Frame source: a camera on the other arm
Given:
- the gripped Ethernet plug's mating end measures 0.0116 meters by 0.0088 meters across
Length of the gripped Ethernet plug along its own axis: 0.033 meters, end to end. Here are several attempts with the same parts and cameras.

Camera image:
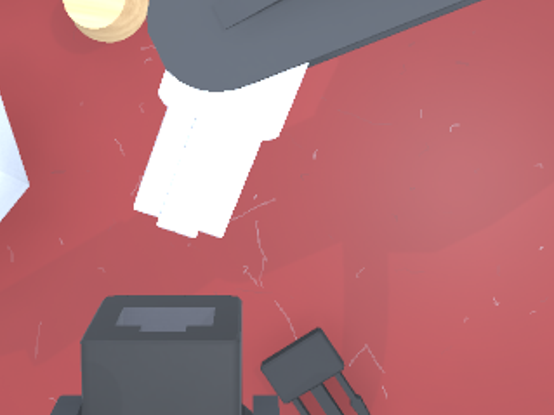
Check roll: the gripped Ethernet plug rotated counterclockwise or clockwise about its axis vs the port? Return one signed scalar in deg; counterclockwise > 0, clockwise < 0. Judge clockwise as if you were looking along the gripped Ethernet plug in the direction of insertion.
+2

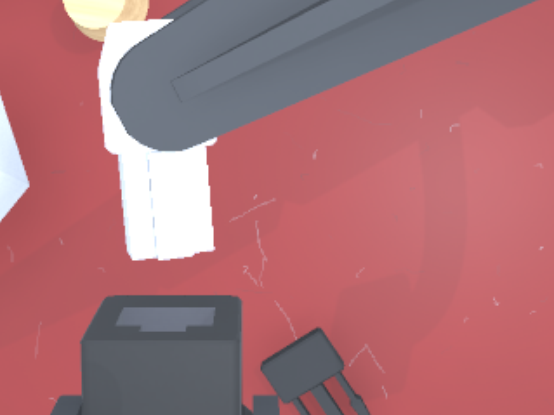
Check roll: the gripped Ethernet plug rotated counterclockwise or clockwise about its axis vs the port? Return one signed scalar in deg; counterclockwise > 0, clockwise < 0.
+14
